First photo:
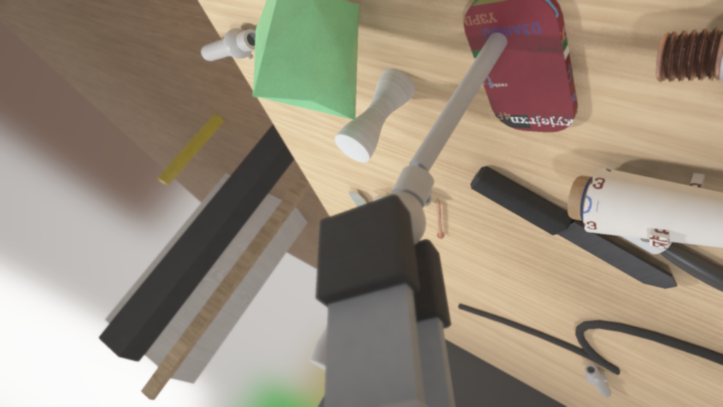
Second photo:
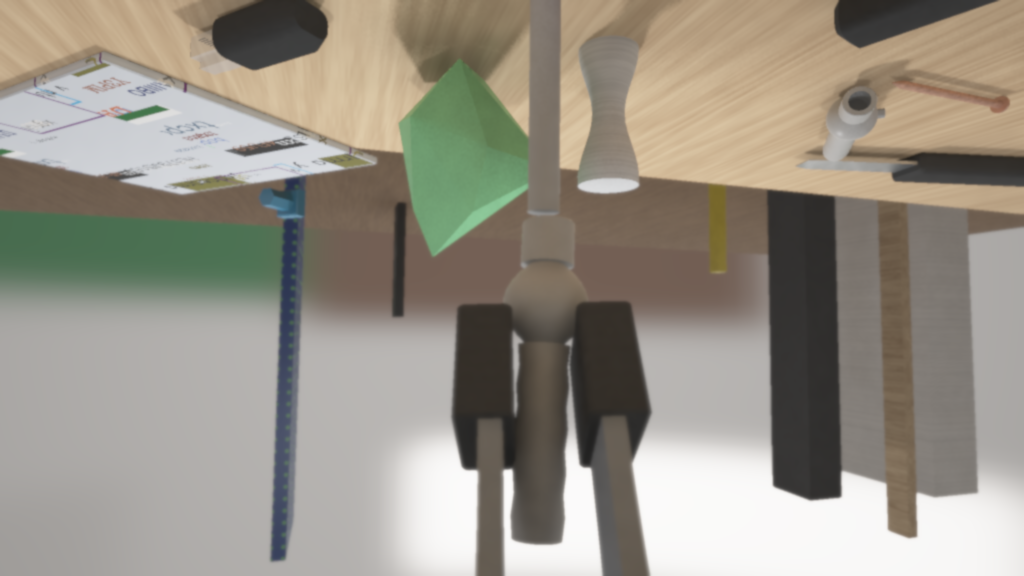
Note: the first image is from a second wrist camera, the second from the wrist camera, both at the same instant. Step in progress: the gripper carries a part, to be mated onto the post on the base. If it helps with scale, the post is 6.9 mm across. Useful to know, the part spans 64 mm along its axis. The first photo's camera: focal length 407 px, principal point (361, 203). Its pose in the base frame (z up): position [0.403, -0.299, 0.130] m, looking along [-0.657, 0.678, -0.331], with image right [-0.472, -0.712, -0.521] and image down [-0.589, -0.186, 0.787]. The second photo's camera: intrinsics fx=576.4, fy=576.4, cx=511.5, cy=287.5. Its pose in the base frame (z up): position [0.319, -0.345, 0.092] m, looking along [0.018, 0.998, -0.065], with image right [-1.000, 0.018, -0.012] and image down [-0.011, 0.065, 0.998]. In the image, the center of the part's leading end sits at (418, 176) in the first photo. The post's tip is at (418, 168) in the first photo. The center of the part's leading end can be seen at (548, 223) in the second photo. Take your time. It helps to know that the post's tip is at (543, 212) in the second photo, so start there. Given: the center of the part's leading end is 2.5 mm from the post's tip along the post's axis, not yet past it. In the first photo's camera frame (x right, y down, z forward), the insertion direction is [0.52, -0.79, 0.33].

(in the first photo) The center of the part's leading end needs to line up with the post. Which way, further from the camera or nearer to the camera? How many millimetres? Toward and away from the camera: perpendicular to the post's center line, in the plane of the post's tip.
0.3 mm nearer
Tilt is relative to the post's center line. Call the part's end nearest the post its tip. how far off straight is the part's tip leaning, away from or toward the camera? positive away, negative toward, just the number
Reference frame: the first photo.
+7.4°
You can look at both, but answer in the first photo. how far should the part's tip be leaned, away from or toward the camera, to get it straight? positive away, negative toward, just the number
-7.4°
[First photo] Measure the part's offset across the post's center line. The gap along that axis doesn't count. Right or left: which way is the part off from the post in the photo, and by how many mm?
Right, 1.4 mm
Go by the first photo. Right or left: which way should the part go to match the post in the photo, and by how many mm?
Left, 1.4 mm
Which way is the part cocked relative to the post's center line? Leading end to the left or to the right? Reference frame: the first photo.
Left
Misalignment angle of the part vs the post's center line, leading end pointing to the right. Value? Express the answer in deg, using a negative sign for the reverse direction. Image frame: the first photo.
-5.4
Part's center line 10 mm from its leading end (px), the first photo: (406, 201)
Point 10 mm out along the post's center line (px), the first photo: (403, 192)
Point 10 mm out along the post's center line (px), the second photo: (543, 258)
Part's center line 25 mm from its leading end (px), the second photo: (544, 338)
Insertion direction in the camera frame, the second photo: [0.01, -1.00, 0.07]
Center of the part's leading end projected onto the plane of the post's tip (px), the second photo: (548, 211)
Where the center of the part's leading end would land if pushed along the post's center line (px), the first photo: (421, 170)
